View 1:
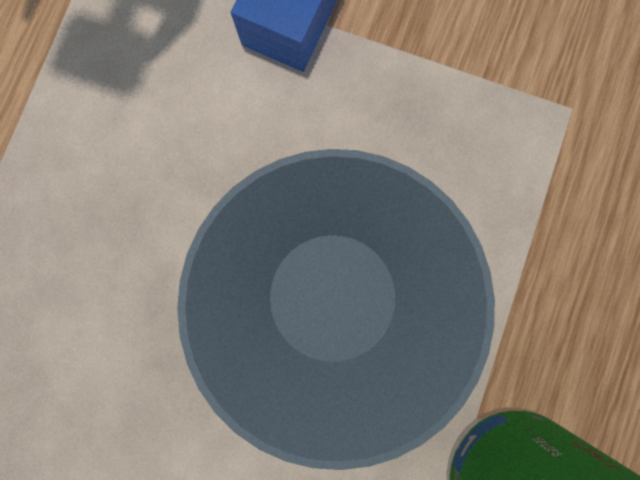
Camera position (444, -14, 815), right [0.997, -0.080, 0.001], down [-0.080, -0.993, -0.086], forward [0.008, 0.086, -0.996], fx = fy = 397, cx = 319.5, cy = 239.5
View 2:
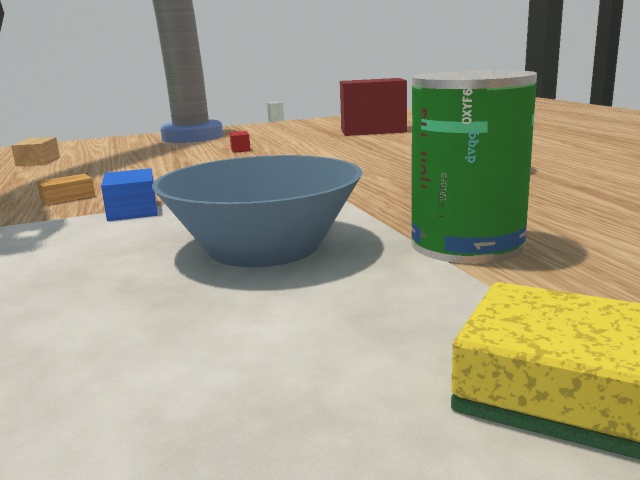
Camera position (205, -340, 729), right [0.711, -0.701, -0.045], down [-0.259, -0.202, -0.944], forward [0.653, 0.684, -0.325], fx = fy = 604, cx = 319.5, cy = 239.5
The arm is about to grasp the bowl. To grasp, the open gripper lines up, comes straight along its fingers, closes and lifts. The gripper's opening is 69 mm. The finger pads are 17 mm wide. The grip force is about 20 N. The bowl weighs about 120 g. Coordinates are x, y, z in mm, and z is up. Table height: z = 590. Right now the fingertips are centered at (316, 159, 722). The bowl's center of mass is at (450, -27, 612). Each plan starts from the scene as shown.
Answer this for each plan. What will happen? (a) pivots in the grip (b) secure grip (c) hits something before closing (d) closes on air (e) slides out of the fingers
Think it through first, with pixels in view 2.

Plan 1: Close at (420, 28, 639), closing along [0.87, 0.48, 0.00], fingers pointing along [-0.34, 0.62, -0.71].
Open fingertips: (149, 187) and (198, 164)
Their height above the table: 49 mm
Way in: a finger hits the bowl at (214, 162).
Answer: c

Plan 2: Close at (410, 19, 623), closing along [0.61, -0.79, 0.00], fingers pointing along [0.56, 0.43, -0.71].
Open fingertips: (124, 203) and (220, 203)
Their height above the table: 33 mm
Way in: clear.
The fingers overlap it by 33 mm from their tips.
Width at the pads: 19 mm
Once gripped, the pads press on it about 25° from head-on.
Weight: about 120 g
Center of mass: (261, 216)
That's more twist than the pads can resist.
Answer: a
